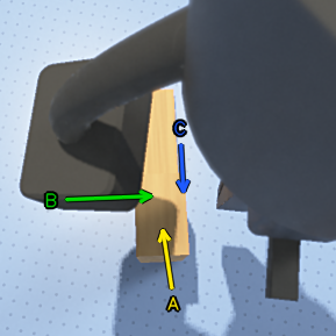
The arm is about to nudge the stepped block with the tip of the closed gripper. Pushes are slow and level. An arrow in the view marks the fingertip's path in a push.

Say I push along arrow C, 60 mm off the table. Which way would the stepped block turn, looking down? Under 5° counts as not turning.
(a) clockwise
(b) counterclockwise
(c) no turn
a
